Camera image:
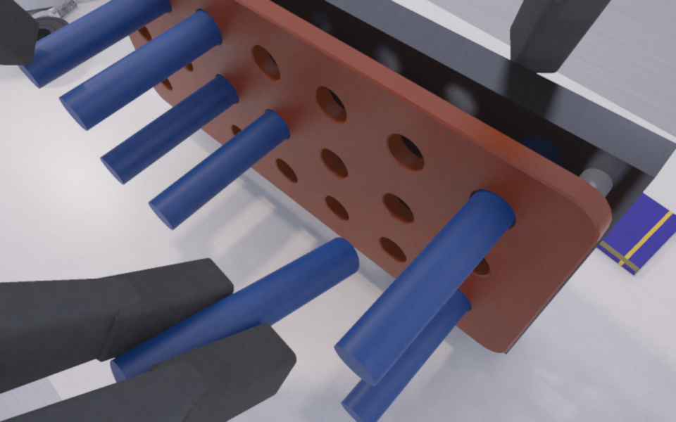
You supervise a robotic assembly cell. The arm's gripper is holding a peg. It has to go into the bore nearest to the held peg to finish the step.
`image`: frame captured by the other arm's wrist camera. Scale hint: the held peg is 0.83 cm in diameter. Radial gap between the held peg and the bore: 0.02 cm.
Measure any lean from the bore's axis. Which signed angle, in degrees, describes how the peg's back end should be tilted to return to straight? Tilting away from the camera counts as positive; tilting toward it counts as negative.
+18°
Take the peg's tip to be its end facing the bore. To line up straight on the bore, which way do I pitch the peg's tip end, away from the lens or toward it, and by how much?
Toward the lens, 18°
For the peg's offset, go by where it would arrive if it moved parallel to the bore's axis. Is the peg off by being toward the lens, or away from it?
Toward the lens, 2.8 mm.
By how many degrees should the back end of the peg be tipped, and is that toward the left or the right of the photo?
12°, toward the right.
